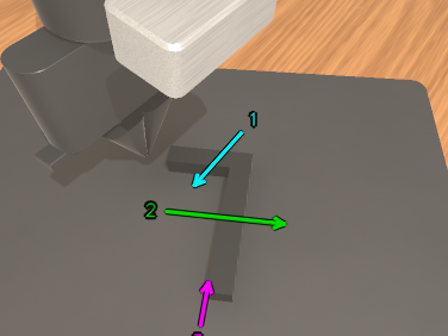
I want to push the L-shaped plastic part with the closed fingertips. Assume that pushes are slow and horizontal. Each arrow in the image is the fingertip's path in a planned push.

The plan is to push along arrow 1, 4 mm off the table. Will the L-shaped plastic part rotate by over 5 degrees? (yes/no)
yes
